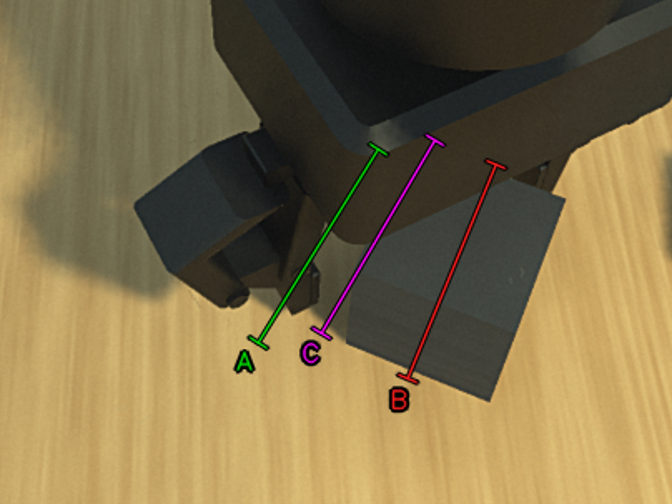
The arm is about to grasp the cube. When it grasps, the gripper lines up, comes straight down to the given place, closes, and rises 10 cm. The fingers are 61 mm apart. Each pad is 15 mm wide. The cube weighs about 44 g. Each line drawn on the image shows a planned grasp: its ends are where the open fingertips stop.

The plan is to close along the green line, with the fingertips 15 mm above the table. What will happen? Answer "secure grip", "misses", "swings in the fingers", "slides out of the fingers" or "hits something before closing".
misses
